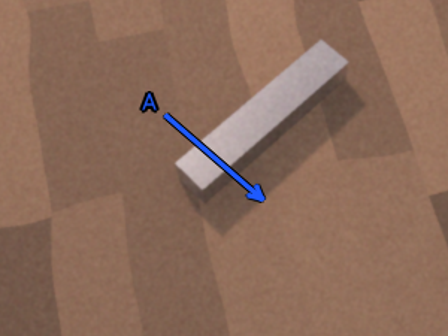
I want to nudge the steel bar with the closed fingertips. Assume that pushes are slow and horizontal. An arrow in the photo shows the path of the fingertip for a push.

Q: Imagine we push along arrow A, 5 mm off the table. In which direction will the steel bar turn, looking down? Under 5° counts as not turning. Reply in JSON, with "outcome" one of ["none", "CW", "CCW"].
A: {"outcome": "CCW"}
